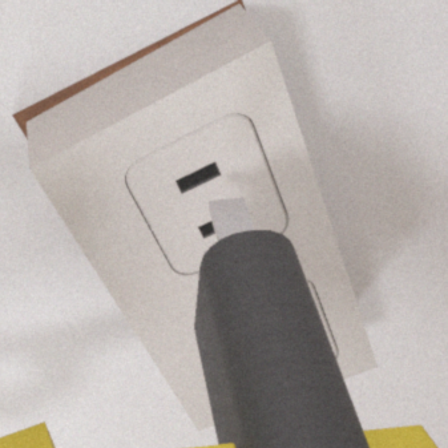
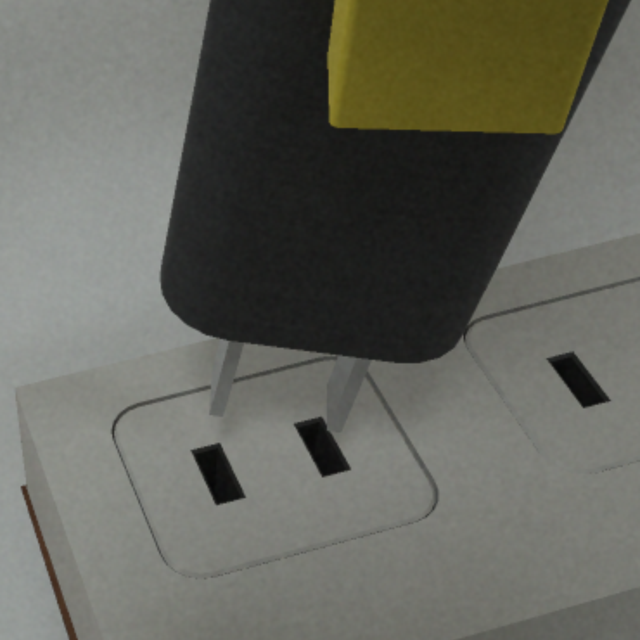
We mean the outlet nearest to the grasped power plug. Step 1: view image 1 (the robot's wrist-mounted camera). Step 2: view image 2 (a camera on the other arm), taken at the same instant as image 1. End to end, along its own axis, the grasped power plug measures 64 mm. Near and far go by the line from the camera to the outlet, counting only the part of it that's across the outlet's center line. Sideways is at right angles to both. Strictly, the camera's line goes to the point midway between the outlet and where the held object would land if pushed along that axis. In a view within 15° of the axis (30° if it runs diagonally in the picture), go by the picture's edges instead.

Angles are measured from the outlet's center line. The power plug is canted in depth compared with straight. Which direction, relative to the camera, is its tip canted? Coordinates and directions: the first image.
Toward the camera

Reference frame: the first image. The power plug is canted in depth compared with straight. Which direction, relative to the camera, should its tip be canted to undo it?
Away from the camera

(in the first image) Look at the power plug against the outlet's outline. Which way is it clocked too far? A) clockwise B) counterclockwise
A

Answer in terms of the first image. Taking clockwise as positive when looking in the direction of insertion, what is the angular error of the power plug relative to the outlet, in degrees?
22.7°

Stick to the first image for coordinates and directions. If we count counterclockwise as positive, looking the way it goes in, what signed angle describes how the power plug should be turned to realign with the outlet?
22.7°

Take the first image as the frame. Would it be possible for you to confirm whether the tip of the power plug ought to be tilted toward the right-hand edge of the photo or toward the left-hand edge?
It ought to be tilted toward the left-hand edge.
